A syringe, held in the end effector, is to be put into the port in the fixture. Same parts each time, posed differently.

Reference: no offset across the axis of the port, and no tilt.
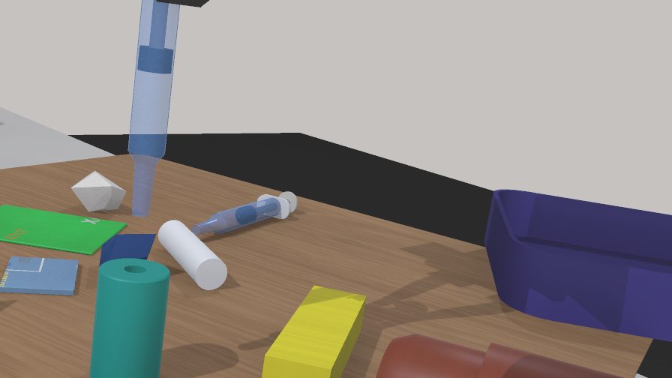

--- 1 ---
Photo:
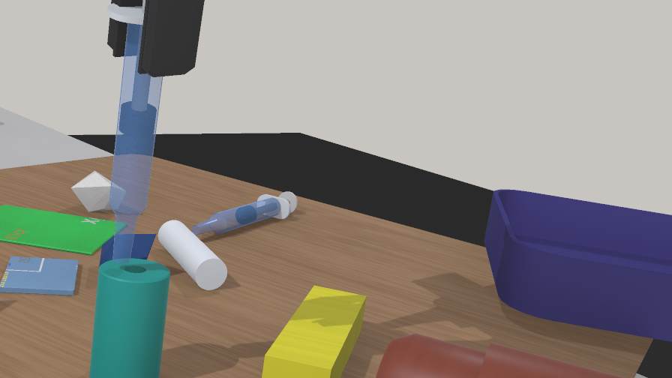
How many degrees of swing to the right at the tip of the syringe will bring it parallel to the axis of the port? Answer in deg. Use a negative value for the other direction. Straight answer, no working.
1
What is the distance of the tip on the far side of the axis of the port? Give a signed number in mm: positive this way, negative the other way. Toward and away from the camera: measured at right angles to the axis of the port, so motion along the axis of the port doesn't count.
-0.2
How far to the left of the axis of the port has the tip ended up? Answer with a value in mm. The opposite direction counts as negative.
3.8
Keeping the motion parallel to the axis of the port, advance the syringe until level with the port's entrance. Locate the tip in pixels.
[120, 268]
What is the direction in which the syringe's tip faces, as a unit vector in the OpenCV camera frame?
[-0.21, 0.88, 0.43]

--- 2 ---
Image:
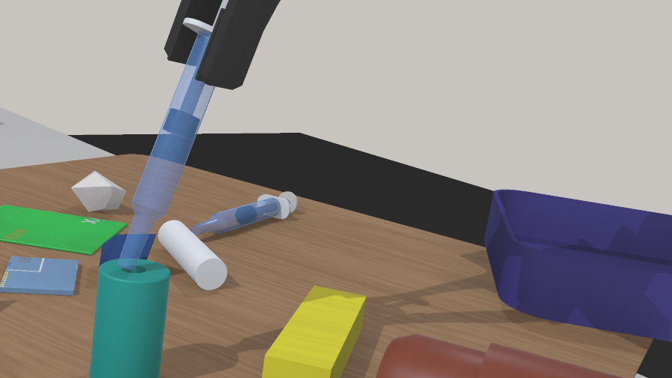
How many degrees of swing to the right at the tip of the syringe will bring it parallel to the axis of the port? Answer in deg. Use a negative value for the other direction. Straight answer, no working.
16
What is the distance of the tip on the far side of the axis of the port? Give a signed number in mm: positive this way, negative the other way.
-1.9
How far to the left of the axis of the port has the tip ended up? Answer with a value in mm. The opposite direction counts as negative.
2.6
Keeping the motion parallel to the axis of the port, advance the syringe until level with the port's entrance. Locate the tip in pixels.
[125, 270]
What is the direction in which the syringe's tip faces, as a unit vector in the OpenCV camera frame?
[-0.35, 0.93, -0.09]

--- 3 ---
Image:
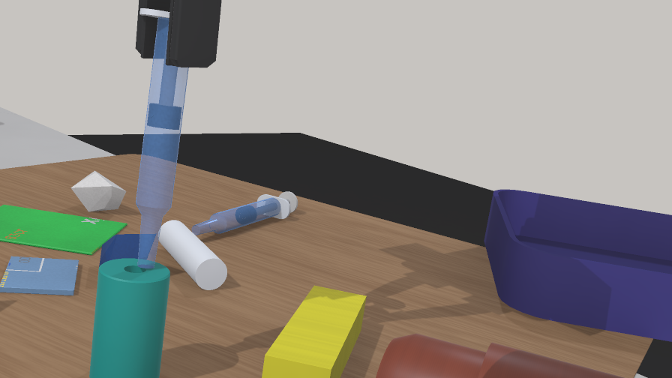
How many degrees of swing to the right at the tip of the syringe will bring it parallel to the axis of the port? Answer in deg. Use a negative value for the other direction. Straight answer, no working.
1
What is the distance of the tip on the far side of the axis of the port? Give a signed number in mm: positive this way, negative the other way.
1.8
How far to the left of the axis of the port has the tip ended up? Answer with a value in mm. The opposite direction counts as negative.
-2.8
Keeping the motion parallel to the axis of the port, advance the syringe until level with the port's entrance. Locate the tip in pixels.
[145, 267]
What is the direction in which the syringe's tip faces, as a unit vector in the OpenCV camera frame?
[-0.15, 0.98, 0.11]

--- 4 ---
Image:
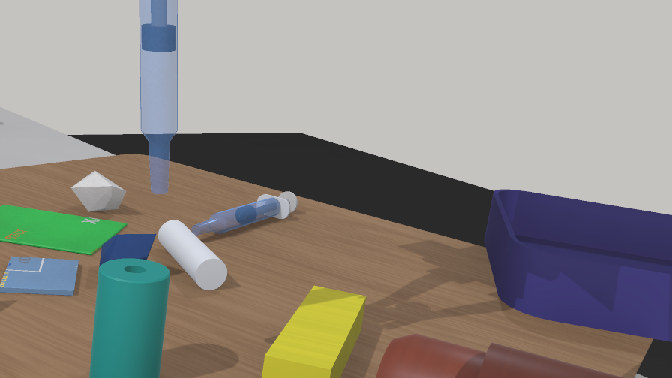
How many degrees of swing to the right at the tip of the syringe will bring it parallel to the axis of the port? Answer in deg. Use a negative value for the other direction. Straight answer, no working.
-6
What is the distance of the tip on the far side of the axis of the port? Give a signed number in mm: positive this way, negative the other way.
2.9
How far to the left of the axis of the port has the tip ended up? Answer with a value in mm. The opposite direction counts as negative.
-4.4
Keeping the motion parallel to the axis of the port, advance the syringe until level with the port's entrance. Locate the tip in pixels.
[151, 266]
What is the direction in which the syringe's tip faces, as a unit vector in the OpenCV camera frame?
[-0.06, 0.95, 0.31]

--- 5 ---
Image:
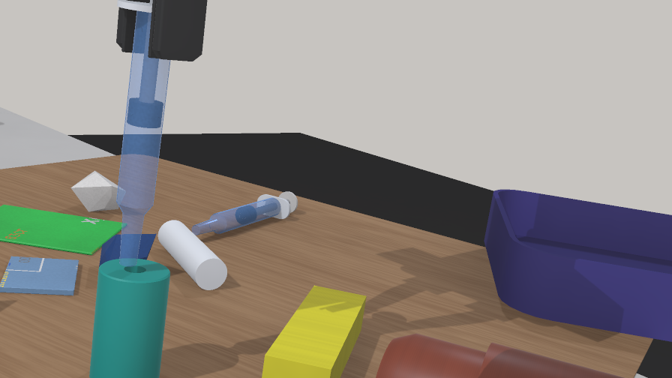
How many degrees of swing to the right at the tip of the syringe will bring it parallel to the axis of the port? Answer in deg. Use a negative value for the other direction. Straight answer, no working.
1
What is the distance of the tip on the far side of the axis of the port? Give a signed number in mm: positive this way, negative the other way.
-1.4
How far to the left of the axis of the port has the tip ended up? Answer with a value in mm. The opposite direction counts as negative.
2.0
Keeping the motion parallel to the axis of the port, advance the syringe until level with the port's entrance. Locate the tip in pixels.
[127, 270]
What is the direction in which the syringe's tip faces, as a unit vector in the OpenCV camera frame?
[-0.17, 0.95, 0.25]

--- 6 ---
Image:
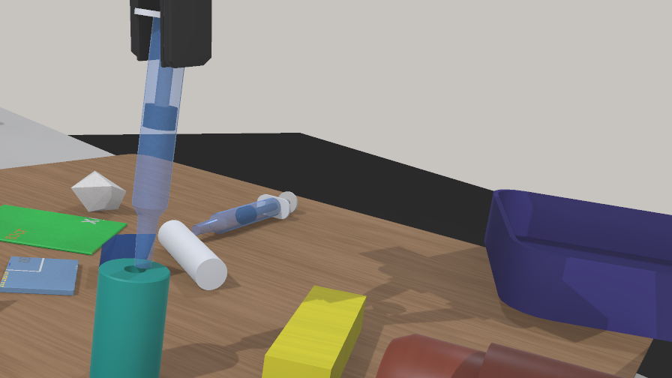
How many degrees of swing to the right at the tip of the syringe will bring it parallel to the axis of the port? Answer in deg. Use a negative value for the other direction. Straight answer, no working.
1
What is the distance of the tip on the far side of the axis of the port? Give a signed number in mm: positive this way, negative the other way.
2.3
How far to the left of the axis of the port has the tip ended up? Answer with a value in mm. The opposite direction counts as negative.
-1.9
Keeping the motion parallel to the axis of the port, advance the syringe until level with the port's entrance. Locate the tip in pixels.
[142, 267]
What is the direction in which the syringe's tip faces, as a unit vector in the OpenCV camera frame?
[-0.15, 0.97, 0.17]
